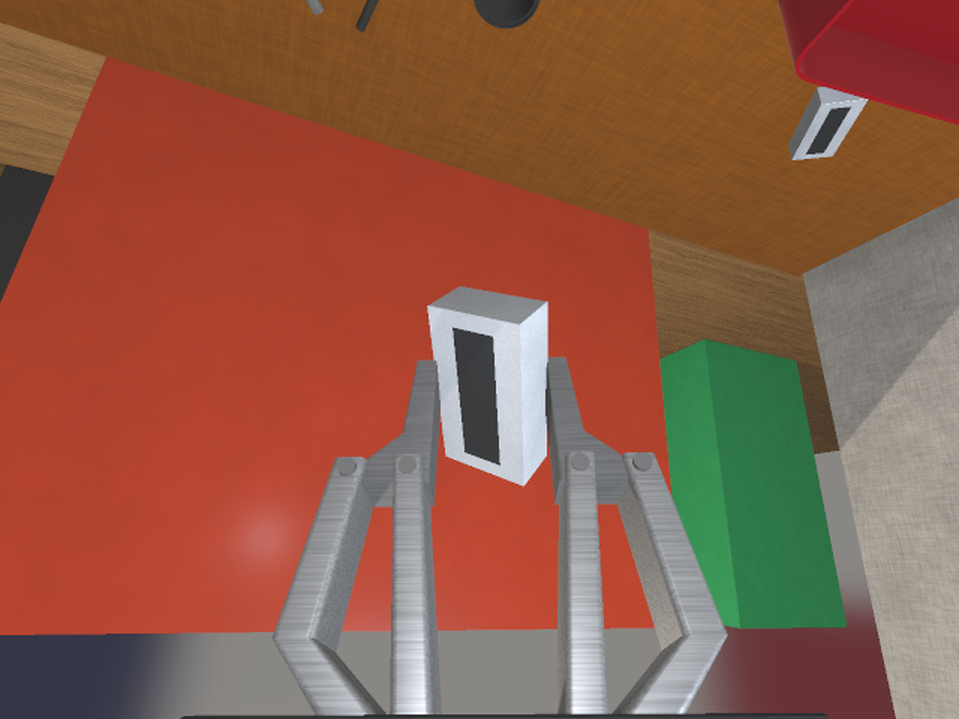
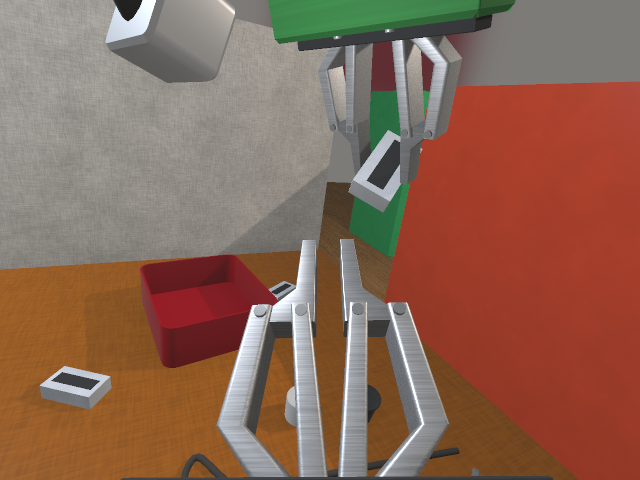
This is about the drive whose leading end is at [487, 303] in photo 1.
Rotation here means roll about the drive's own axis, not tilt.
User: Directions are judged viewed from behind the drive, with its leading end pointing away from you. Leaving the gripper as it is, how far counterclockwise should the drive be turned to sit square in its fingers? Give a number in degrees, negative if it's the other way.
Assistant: -31.7
